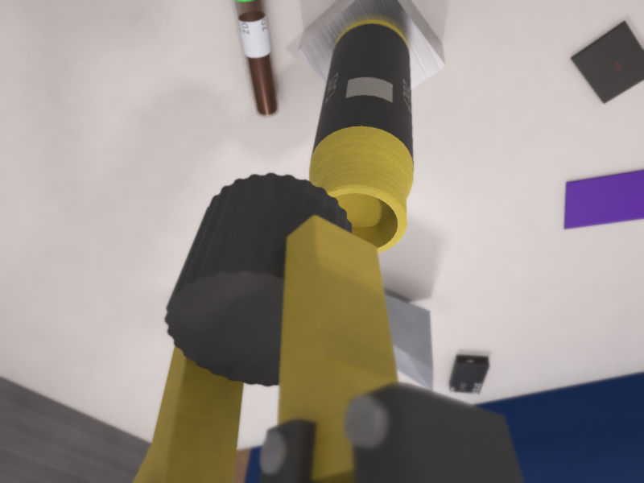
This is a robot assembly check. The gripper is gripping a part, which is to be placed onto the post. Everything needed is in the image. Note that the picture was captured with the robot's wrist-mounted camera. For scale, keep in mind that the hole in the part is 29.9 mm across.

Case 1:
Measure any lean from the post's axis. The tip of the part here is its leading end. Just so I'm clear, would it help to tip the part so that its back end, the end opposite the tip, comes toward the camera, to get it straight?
No
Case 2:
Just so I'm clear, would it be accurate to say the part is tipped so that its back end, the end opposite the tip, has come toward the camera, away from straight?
Yes
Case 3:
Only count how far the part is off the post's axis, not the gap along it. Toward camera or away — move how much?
17.2 mm away from the camera.
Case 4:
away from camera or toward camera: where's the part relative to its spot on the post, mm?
toward camera, 17.2 mm
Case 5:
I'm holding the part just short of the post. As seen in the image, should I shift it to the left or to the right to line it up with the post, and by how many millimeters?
To the right, 19.3 mm
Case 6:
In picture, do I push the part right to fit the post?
Yes
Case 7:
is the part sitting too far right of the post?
no
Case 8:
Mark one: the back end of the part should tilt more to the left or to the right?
left
